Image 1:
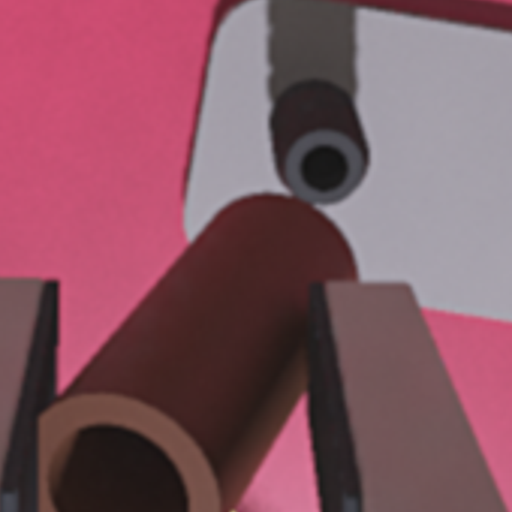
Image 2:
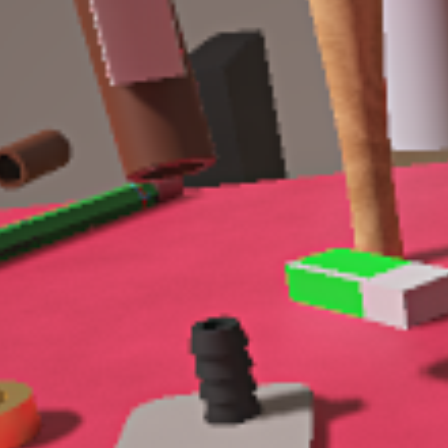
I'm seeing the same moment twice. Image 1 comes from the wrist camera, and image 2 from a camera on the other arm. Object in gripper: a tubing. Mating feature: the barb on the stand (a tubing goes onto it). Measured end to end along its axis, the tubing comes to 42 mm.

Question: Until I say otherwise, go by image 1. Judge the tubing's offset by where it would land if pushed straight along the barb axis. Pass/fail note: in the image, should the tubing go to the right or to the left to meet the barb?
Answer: To the right
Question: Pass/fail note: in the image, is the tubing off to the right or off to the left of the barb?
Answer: Off to the left
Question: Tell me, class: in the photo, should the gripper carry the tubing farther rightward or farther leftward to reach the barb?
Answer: It should carry it farther rightward.
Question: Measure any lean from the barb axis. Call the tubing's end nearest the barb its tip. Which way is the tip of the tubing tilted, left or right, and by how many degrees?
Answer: Right, 20 degrees
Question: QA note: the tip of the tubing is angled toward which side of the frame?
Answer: Right
